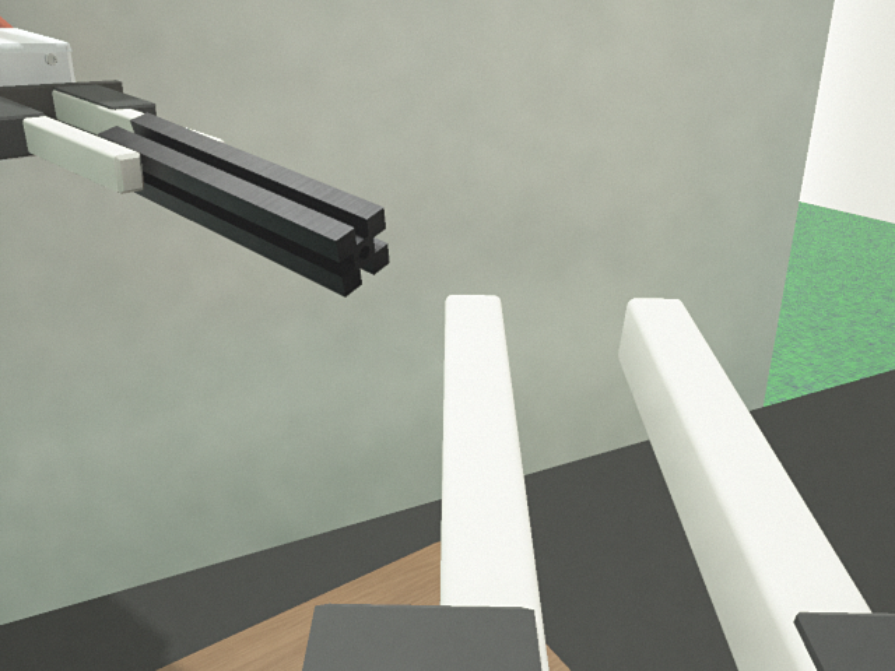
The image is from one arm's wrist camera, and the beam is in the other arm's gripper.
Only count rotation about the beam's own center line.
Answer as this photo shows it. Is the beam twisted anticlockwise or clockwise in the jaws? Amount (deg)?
anticlockwise, 16 deg
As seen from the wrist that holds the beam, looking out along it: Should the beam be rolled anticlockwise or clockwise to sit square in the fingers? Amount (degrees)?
anticlockwise, 16 deg
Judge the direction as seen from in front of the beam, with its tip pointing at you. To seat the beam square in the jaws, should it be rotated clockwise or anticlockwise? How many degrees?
clockwise, 16 deg
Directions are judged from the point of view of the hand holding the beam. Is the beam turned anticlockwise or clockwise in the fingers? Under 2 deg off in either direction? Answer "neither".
clockwise
